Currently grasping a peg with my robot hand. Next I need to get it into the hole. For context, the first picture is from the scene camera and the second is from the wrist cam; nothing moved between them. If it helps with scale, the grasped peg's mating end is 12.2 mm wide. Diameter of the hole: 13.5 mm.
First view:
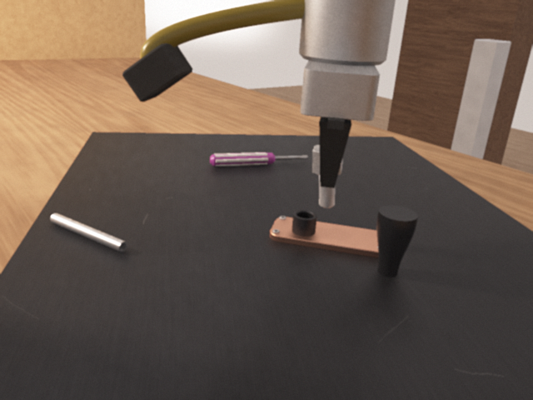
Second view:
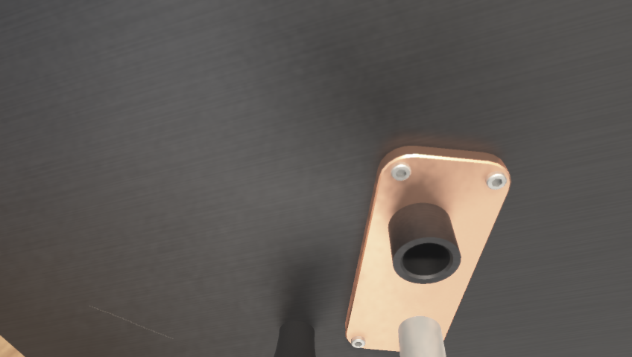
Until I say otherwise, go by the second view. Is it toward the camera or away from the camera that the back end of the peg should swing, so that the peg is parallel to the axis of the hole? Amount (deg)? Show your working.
If it were straight, the peg would be seen about 55° from end-on
It's seen about 49° from end-on
Its back end leans 55 - 49 = 6° toward the camera, so its tip points away from the camera
Final answer: away, 6°
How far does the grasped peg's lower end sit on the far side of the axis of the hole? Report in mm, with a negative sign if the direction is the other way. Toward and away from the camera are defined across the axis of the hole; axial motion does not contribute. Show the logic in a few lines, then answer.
The second view: tip at [419, 327], hole at [426, 261]
The first view: tip at [326, 205], hole at [305, 214]
Let g be the gap along the axis, d the offset away from the second view's camera, and s the offset to the right in the second view
s ≈ -5.5 mm
In the second view it looks 18.1 mm out along the axis: 0.74 g + 0.67 d + 0.02 s = 18.1
In the first view it looks 16.1 mm across the axis (right is positive): 0.97 d - 0.23 s = 16.1
Solving: g = 10.8 mm, d = 15.3 mm
Final answer: +15.3
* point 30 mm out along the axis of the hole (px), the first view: [308, 179]
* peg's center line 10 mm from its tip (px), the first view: [327, 193]
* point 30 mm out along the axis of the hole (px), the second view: [446, 356]
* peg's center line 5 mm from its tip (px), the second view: [420, 341]
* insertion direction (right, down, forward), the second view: [0.04, -0.60, 0.80]
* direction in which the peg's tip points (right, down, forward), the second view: [0.09, -0.52, 0.85]
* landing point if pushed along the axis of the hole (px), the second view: [414, 298]
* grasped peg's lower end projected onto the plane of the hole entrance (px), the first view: [325, 217]
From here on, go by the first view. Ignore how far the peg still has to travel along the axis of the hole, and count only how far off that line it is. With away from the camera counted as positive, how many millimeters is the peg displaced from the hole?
-1.5 mm
